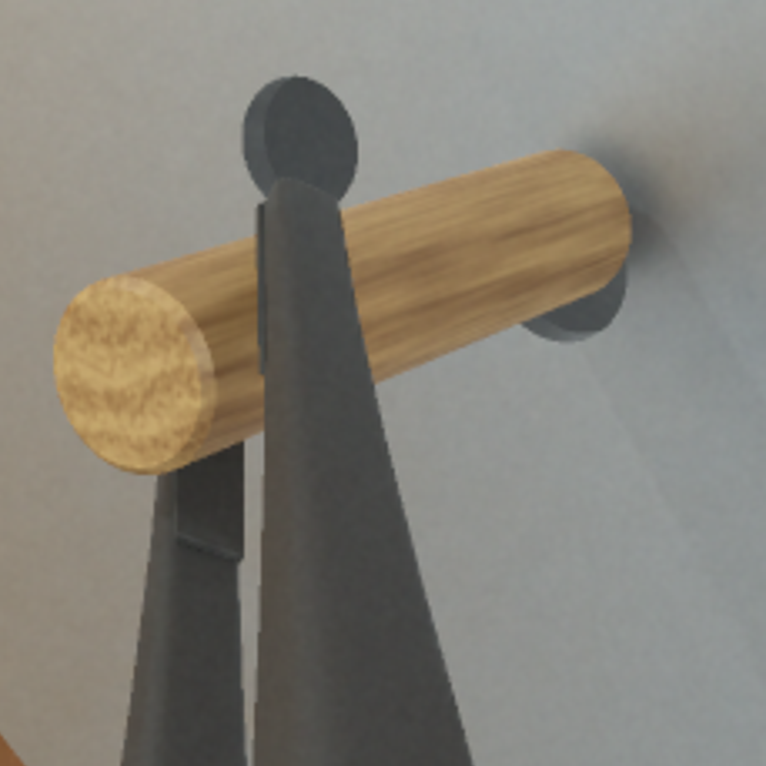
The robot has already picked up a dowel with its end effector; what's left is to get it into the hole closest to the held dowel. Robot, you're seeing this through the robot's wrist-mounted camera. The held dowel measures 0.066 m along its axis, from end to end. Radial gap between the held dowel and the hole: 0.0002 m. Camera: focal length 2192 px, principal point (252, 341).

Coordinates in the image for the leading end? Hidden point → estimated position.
(565, 223)
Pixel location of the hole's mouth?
(558, 269)
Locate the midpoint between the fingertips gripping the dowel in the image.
(249, 295)
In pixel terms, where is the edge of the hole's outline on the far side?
(499, 293)
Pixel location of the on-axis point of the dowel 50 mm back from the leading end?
(260, 331)
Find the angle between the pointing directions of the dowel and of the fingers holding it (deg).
38 degrees
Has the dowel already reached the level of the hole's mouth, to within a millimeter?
no
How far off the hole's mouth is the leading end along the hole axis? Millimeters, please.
3.1 mm
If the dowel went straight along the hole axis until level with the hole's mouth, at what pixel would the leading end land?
(580, 216)
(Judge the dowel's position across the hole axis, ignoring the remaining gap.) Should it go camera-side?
No.
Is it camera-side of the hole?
Yes.
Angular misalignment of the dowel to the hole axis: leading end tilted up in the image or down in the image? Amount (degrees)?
down, 1 degree
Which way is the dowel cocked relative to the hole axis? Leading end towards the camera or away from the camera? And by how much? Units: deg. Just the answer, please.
away, 2 degrees
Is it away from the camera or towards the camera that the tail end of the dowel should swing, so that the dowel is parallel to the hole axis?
away
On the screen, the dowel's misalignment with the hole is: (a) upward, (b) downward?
(a) upward
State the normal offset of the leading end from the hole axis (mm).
5.7 mm
